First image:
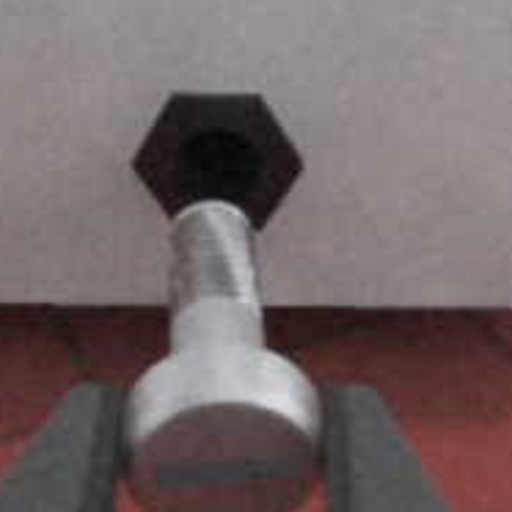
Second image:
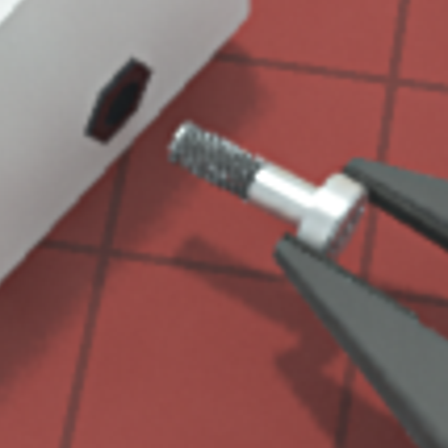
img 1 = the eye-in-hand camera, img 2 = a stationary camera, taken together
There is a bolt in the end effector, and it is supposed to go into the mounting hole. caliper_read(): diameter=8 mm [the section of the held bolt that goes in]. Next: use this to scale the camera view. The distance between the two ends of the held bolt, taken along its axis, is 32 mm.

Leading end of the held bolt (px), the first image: (211, 235)
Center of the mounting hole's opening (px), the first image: (217, 167)
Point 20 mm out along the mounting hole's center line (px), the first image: (206, 279)
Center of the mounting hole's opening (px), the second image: (122, 103)
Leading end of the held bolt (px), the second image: (179, 141)
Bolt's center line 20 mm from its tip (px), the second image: (282, 195)
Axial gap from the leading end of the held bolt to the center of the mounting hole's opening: 12.2 mm
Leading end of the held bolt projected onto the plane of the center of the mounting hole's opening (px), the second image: (122, 104)
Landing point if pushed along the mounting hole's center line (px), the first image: (217, 170)
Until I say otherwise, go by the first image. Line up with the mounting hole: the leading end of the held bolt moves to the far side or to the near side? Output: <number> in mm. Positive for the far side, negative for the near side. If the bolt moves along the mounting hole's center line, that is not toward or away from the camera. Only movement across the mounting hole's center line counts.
-0.4
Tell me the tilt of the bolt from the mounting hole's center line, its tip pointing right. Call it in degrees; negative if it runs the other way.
-5
